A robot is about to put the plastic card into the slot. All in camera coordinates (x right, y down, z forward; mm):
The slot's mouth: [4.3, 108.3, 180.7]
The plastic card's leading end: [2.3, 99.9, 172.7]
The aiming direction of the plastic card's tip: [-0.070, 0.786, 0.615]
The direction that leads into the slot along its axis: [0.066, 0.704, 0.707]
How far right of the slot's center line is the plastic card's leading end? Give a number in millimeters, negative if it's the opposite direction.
-1.2
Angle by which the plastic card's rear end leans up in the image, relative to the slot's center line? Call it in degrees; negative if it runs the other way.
7
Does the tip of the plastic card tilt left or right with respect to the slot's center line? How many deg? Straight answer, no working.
left, 8°
